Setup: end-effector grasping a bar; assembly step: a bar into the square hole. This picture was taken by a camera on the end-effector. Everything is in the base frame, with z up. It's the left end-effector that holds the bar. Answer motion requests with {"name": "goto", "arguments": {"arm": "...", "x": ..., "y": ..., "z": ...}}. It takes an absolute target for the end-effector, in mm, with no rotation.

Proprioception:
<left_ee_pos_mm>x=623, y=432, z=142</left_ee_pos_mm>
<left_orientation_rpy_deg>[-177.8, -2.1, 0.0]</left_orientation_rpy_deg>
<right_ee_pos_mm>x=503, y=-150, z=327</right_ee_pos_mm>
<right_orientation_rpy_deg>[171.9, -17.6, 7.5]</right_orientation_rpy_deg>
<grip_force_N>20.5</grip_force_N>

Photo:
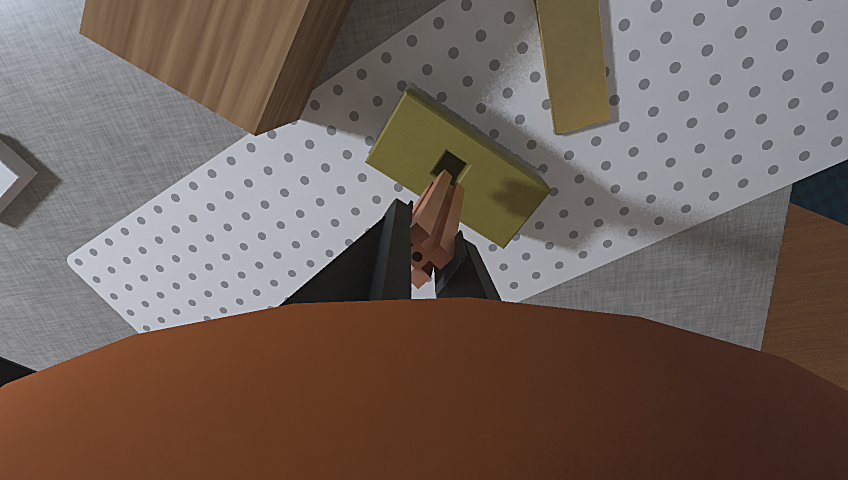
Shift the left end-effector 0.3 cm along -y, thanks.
{"name": "goto", "arguments": {"arm": "left", "x": 623, "y": 429, "z": 142}}

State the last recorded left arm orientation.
[-177.8, -2.1, 0.0]
